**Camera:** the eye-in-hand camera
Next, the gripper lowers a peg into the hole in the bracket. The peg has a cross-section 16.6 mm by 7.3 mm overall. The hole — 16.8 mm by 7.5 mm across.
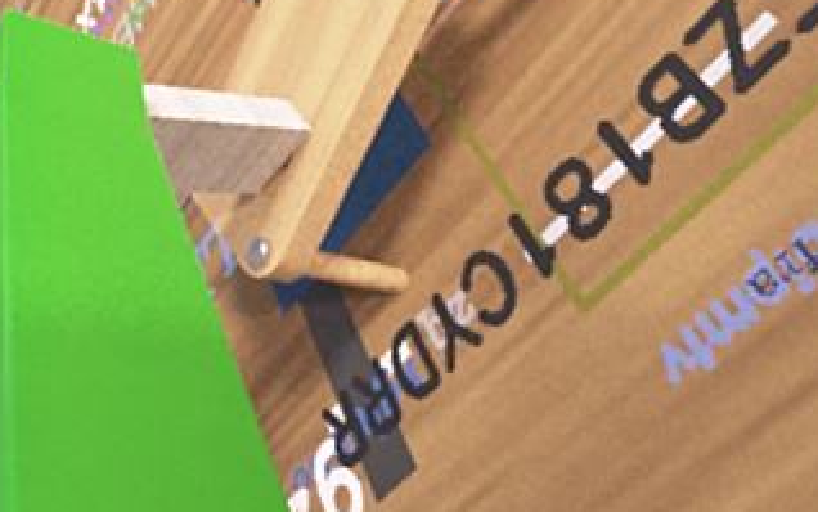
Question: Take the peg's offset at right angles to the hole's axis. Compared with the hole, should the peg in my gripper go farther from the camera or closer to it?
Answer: It should go farther from the camera.
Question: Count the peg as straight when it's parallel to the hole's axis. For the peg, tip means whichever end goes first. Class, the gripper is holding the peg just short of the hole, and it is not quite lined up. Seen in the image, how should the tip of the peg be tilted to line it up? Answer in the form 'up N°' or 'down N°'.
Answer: down 7°
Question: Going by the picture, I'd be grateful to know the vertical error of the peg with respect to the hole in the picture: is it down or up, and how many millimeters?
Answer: Up, 0.8 mm
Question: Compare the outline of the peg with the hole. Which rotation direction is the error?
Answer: Clockwise
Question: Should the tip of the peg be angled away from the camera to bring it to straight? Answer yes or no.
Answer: no
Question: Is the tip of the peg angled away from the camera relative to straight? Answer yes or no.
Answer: yes
